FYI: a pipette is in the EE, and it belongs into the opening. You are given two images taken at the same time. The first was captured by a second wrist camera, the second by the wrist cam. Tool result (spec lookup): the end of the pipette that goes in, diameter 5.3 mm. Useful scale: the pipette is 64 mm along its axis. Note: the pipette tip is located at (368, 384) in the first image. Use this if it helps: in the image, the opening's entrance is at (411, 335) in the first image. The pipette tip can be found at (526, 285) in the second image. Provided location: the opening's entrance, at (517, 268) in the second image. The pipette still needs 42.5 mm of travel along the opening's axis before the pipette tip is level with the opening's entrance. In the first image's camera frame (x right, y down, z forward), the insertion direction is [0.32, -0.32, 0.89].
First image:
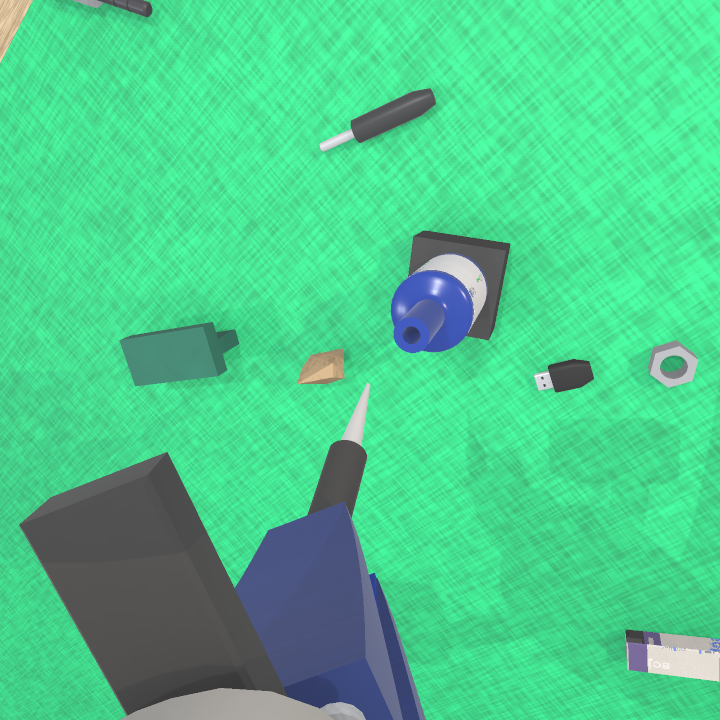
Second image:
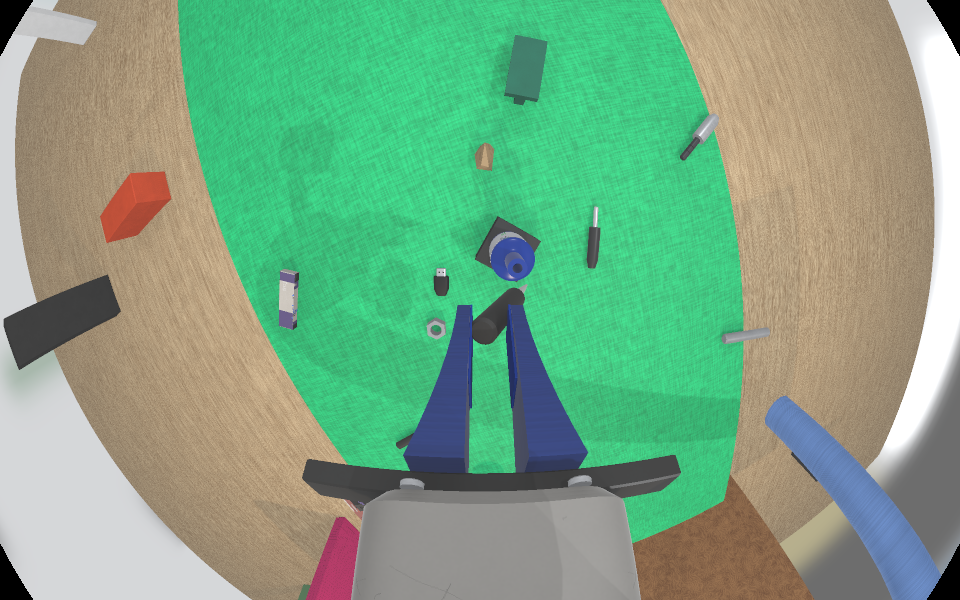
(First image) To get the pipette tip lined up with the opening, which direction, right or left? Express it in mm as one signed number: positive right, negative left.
1

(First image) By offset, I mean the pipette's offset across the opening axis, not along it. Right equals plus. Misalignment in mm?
-1 mm

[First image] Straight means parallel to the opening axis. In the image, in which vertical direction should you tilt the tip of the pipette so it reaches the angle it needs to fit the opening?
Down

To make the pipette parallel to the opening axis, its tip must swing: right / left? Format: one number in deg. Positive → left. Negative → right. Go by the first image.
-6

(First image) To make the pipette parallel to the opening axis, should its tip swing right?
Yes

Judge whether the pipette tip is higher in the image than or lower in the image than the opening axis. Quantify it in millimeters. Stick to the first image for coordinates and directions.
Lower, 1 mm
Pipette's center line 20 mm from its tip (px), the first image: (351, 440)
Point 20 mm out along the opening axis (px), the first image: (394, 355)
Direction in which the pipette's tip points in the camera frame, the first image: [0.20, -0.61, 0.76]
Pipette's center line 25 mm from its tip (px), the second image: (513, 298)
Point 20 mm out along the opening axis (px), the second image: (521, 276)
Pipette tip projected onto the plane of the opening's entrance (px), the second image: (516, 266)
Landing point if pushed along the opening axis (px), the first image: (409, 337)

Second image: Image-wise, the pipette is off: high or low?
High

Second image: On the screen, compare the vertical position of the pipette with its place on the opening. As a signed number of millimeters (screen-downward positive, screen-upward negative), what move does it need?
+1 mm
